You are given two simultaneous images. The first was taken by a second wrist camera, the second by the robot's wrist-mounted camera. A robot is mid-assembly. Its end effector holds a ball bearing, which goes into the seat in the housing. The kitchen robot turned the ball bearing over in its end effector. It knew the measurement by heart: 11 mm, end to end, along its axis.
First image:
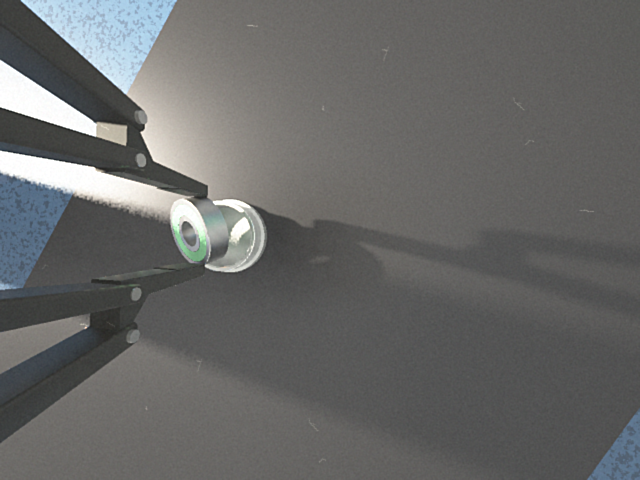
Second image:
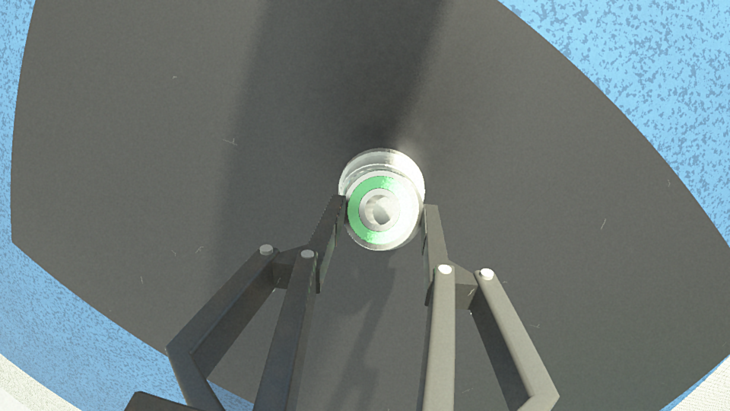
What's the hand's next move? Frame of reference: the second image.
Swing the ball bearing's tail end 18 degrees to the right and 30 degrees further from the camera, pivoting on its leading end. Move the ball bearing 4.0 mm to the left and 2.1 mm further from the camera. Then slide it straight in.
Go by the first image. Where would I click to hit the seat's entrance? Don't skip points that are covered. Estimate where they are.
x=220, y=236
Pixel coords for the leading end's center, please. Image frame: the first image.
x=207, y=228
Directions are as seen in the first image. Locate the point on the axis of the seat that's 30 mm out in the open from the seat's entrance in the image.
x=192, y=235
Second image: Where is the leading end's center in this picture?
x=386, y=211
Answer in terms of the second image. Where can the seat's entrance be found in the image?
x=379, y=202
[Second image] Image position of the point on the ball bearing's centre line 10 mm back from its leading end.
x=379, y=210
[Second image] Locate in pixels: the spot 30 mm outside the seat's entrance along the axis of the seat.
x=374, y=233
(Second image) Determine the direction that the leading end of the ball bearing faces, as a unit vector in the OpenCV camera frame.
[0.35, 0.08, 0.93]
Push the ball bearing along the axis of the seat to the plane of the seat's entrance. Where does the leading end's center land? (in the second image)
x=387, y=200
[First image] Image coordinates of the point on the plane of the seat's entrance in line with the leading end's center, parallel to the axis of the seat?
x=217, y=229
